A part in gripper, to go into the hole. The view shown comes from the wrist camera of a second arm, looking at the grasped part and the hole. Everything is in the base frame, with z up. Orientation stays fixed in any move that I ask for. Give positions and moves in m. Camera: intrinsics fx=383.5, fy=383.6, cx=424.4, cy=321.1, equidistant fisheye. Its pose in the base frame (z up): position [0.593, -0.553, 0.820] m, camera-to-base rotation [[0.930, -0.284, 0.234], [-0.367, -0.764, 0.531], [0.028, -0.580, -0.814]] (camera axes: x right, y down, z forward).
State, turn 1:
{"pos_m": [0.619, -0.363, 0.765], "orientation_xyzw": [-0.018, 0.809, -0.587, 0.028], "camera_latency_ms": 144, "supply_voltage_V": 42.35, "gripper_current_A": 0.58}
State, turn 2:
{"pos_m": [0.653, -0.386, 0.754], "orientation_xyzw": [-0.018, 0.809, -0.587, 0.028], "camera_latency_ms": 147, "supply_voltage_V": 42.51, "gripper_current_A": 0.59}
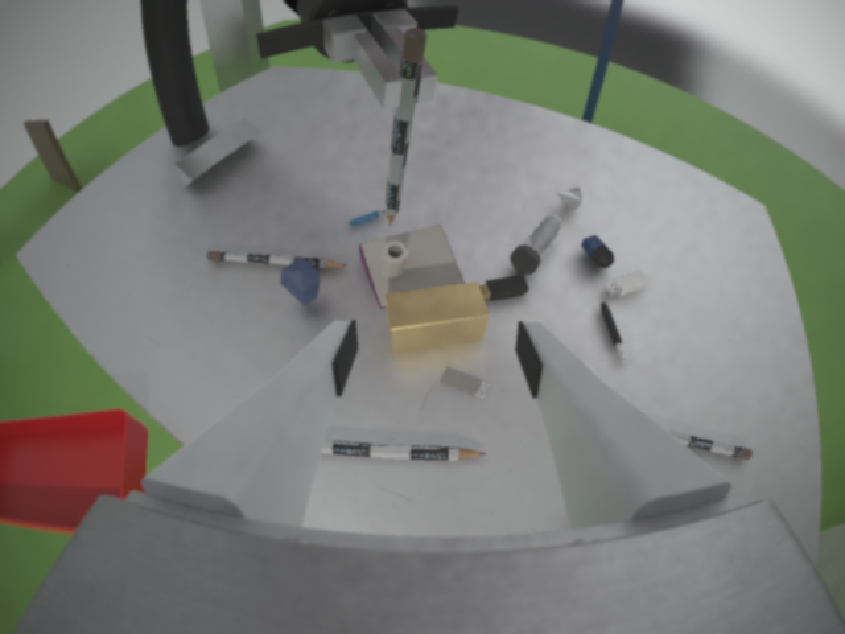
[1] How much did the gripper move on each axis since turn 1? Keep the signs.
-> [0.034, -0.023, -0.011]

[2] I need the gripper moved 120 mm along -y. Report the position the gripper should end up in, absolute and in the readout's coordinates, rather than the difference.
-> [0.653, -0.506, 0.754]
